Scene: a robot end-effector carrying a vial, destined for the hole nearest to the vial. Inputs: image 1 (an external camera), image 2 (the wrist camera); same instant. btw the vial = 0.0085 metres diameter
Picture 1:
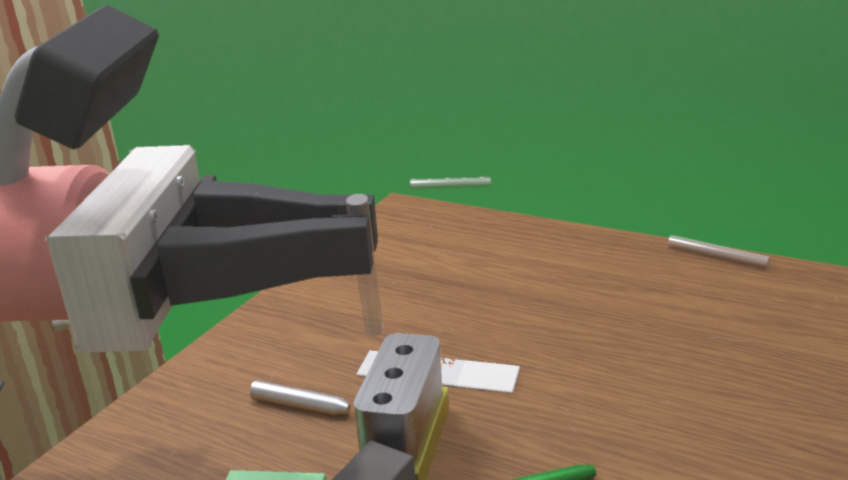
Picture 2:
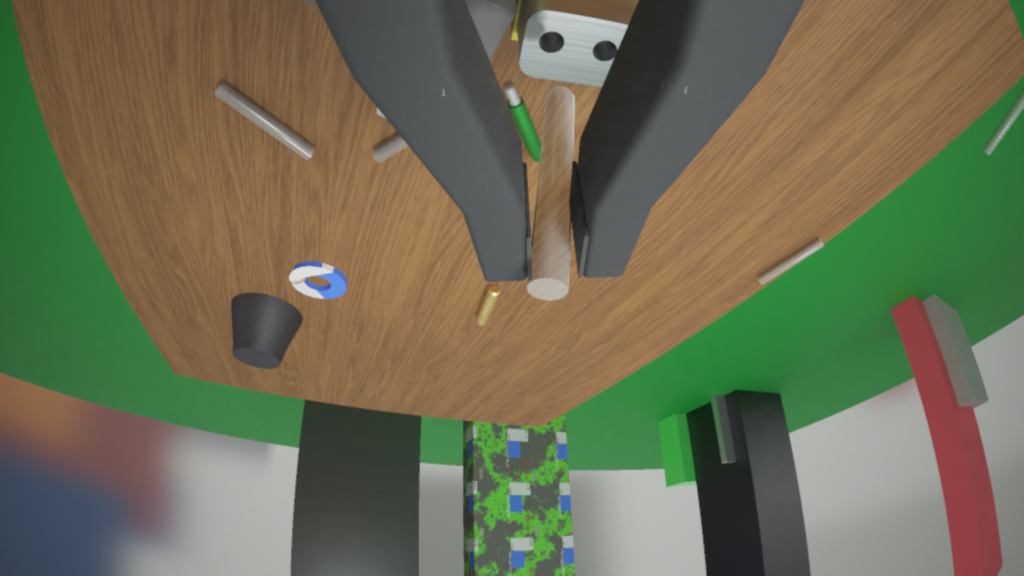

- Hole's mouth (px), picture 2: [551, 42]
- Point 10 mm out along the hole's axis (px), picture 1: [380, 380]
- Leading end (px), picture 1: [374, 331]
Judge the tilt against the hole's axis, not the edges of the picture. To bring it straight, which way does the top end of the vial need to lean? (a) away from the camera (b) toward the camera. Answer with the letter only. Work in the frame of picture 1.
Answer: a
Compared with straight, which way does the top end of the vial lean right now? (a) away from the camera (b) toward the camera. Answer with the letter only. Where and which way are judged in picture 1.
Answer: b
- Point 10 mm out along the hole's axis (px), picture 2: [554, 55]
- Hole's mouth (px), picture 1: [382, 398]
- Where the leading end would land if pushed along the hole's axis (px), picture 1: [381, 399]
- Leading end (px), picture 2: [560, 96]
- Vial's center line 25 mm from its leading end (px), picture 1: [368, 285]
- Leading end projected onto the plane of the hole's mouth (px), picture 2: [550, 40]
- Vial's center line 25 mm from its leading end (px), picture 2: [557, 150]
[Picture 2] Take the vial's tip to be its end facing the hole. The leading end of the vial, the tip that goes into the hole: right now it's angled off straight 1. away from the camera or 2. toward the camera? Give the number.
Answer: 1
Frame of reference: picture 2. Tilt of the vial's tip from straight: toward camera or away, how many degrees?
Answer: Away, 2°
